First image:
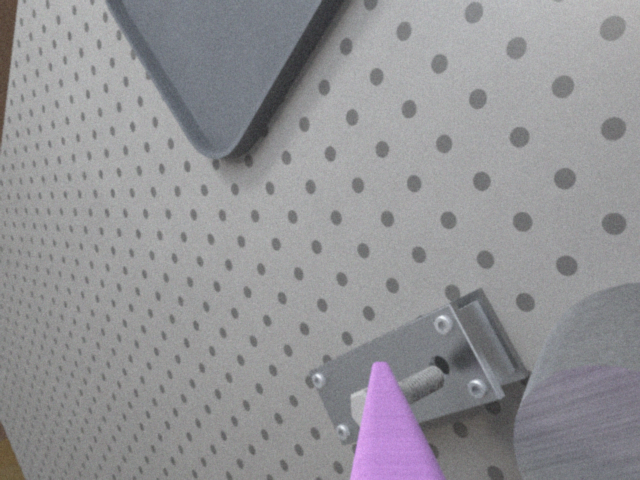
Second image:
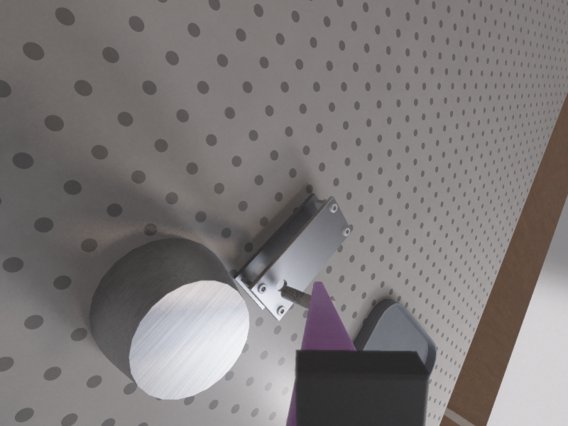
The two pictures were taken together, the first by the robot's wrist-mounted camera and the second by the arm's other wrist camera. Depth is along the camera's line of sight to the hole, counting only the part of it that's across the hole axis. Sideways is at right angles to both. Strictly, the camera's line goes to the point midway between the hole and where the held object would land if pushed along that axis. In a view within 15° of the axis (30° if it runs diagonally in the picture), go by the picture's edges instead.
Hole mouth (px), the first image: (439, 366)
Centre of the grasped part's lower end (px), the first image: (436, 377)
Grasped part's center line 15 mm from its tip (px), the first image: (405, 392)
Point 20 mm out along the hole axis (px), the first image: (406, 388)
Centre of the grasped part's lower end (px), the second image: (284, 291)
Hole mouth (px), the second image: (282, 285)
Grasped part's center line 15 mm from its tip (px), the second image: (303, 299)
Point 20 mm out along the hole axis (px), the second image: (302, 297)
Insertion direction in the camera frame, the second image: [-0.60, -0.15, 0.79]
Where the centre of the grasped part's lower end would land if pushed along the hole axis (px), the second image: (277, 287)
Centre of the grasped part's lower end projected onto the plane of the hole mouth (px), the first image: (448, 369)
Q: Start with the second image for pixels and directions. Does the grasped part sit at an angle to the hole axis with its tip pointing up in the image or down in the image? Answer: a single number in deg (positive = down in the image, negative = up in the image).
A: 6
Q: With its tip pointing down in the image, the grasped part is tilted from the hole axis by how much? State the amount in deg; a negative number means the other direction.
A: 6
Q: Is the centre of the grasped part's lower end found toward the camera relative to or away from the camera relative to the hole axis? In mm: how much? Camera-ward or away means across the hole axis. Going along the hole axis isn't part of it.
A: Toward, 2 mm
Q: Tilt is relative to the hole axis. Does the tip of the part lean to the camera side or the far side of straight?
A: It leans to the camera side, by 6°.
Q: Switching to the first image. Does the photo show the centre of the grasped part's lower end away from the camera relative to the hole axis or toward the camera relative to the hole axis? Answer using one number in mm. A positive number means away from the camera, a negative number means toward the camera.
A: -3
